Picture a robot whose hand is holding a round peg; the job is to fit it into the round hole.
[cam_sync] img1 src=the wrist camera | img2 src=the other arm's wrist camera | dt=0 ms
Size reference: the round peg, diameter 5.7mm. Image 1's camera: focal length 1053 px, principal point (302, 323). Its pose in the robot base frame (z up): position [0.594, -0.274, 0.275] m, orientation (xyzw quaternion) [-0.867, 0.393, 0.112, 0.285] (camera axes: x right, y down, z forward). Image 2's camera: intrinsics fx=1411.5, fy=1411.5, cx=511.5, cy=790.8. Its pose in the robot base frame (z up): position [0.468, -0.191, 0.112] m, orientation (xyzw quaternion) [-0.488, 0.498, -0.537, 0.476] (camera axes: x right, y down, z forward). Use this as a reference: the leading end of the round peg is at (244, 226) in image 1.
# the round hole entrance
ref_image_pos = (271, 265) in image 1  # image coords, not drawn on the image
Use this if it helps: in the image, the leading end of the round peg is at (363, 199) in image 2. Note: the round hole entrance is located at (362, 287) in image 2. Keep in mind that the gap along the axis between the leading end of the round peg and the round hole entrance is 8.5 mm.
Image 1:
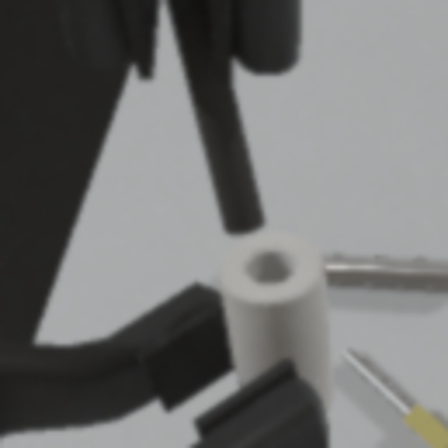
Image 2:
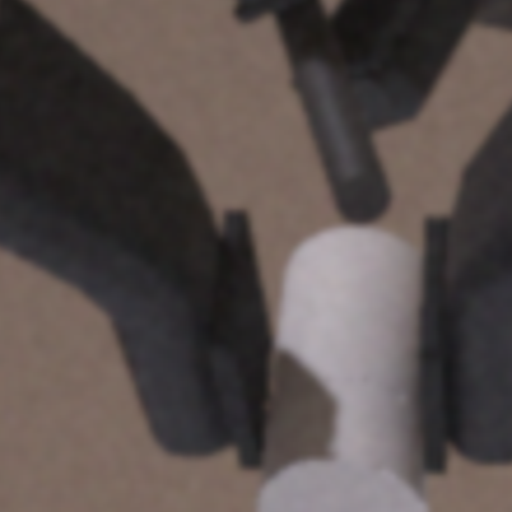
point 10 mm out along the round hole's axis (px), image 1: (264, 208)
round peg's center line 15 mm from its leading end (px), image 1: (218, 117)
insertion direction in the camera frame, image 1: [0.07, 0.70, 0.71]
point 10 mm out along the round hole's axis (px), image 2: (369, 215)
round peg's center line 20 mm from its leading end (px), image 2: (322, 79)
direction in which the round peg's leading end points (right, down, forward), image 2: [0.27, 0.83, -0.49]
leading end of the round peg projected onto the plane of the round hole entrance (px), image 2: (358, 262)
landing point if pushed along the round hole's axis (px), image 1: (251, 273)

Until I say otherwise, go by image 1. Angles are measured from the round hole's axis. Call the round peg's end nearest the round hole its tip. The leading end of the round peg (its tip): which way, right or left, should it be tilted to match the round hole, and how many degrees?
Left, 5°

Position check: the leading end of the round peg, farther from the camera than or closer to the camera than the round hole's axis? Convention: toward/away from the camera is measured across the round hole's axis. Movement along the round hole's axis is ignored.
closer

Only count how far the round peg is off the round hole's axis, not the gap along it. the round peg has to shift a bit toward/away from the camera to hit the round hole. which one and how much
away, 1 mm

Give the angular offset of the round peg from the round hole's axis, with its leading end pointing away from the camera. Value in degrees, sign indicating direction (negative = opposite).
-16
